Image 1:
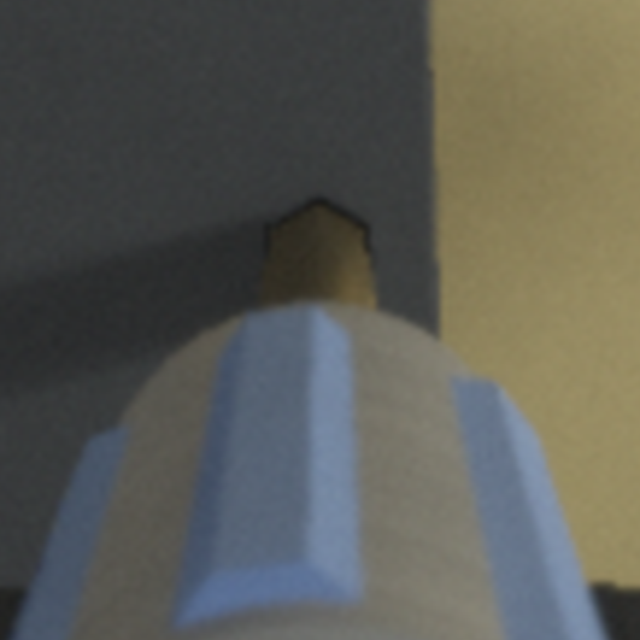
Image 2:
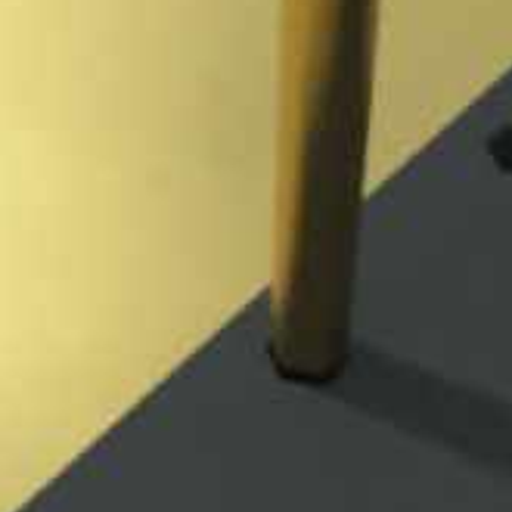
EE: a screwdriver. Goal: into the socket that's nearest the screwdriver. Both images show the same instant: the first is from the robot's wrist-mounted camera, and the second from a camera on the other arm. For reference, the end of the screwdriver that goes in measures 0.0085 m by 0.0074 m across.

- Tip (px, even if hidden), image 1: [317, 256]
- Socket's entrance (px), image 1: [318, 254]
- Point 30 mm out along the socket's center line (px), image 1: [298, 343]
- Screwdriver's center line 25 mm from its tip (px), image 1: [316, 324]
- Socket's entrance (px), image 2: [309, 353]
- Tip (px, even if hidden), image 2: [309, 346]
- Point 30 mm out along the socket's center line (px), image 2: [334, 156]
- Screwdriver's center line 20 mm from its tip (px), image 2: [317, 218]
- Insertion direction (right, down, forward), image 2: [-0.06, 0.62, 0.78]
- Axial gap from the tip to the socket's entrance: 1.2 mm
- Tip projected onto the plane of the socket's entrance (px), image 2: [308, 353]
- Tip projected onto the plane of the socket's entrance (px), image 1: [318, 253]

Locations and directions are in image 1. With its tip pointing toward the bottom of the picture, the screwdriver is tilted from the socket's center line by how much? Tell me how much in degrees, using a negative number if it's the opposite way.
1

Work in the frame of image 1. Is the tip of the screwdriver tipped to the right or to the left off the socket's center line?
Left

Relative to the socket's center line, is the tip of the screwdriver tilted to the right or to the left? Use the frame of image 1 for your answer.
Left
